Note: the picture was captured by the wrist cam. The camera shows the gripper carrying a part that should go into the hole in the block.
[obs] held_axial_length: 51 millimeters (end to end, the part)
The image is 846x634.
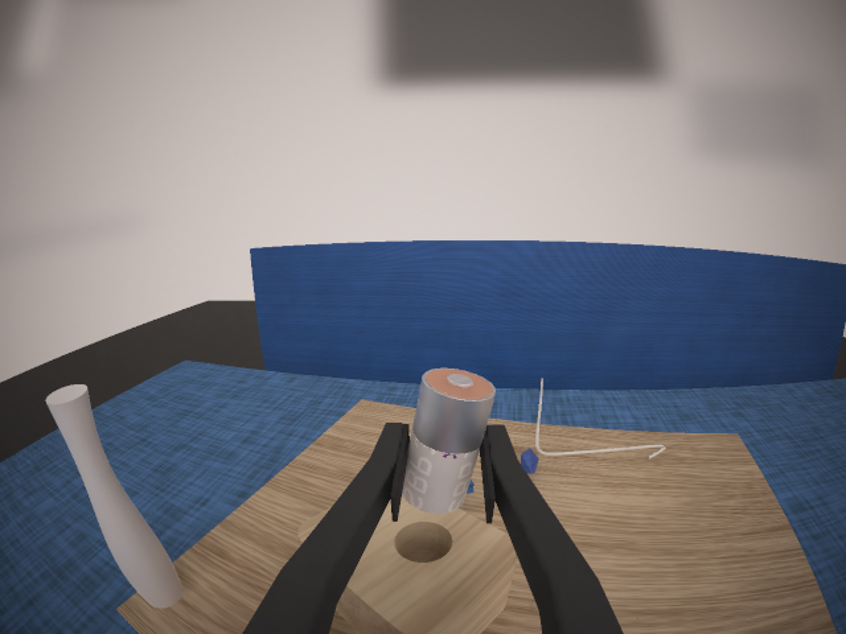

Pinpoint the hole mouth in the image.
(423, 541)

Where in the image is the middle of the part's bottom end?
(432, 492)

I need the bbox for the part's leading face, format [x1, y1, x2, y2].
[400, 472, 464, 514]

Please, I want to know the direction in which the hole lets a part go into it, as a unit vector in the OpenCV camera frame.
[0.03, 0.97, 0.24]

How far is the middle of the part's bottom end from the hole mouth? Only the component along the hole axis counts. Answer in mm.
38.3 mm

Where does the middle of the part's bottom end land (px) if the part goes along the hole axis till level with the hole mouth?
(433, 551)

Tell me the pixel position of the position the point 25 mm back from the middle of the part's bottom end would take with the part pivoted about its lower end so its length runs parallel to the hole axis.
(431, 442)

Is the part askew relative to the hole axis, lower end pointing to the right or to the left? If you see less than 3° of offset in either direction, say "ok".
Left

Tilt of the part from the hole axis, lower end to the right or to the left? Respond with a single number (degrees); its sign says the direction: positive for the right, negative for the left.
-11.5

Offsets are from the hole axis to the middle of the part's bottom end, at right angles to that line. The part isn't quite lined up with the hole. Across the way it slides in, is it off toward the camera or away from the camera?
toward

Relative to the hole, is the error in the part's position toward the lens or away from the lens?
Toward the lens
